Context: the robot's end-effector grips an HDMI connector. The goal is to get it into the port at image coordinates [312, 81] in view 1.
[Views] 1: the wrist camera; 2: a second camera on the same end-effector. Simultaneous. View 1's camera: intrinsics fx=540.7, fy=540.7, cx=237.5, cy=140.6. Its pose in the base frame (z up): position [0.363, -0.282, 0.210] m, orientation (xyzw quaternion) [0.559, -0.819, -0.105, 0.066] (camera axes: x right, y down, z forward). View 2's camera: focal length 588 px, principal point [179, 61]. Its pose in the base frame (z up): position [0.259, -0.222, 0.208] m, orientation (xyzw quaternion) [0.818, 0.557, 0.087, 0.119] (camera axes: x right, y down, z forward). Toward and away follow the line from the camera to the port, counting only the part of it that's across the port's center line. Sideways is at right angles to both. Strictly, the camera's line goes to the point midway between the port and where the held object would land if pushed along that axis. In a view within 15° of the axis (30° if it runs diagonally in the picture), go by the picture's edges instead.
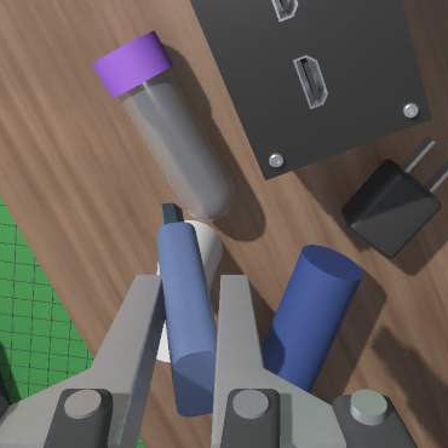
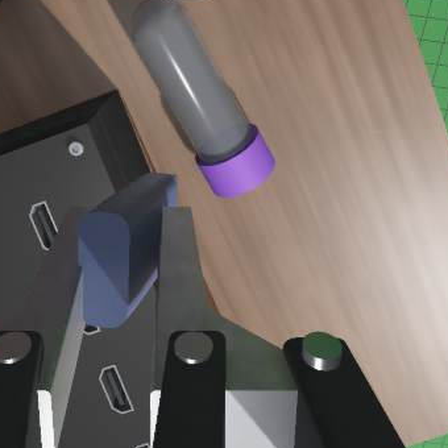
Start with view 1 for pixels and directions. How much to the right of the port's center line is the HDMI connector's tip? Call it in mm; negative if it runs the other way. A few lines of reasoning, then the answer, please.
Leading end at [172, 225], port at [312, 81]
Gap along the axis ≈ 38.0 mm
Pushed straight in, it lands at [179, 156]
Its miss has a component of 143.8 px to the left
Scale that way ≈ 3.44 px/mm
Offset = 143.8 / 3.44 = 41.8 mm
So: -41.8

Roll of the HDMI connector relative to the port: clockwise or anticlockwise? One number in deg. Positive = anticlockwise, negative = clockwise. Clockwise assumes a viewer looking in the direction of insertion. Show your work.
Across its leading end, its midline runs from [163, 227] to [182, 224]
Matched to the port, that would run from [163, 229] to [181, 222]
So it's rolled about 21° clockwise
So: -21

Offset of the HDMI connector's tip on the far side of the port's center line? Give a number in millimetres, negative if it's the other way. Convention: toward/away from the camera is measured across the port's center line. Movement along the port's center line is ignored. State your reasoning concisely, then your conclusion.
View 1: leading end at [172, 225], port at [312, 81]
View 2: leading end at [166, 205], port at [45, 228]
Let g be the gap along the axis, d the offset away from view 1's camera, and s the offset to the right in view 1
s ≈ -41.8 mm
In view 1 it looks 11.9 mm out along the axis: 0.35 g + 0.87 d + 0.36 s = 11.9
In view 2 it looks -17.9 mm out along the axis: 0.47 g - 0.63 d + 0.62 s = -17.9
Solving: g = 38.1 mm, d = 15.7 mm
So: 15.7

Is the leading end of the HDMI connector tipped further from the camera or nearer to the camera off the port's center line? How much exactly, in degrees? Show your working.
Leading end at [172, 225]
30 mm back along its center line: [189, 329]
If it were straight, that would be at [163, 315]
The difference has a component of 20.5 px further from the camera
At about 4.28 px/mm, that's 20.5 / 4.28 = 4.8 mm
Its rear end leans asin(4.8 / 30) = 9° that way, so its leading end points nearer to the camera
So: Nearer, 9°

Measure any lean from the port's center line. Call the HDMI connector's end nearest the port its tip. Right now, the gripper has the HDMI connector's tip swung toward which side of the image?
Left

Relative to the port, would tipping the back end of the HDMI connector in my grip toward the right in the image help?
No
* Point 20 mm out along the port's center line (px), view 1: [326, 105]
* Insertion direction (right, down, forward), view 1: [-0.06, -0.40, 0.91]
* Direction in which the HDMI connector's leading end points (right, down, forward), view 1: [-0.21, -0.51, 0.83]
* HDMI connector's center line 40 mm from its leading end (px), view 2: [107, 265]
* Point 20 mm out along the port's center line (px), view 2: [24, 260]
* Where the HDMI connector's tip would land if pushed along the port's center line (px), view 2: [177, 155]

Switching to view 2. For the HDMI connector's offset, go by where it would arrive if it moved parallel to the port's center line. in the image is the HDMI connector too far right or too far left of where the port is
too far right

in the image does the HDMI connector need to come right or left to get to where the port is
left
